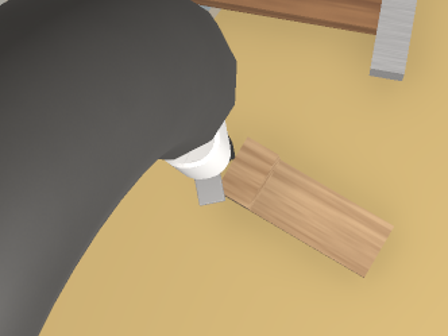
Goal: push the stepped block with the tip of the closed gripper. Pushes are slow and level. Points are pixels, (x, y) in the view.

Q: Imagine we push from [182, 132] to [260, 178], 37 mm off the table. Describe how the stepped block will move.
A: It slides along with almost no turn.
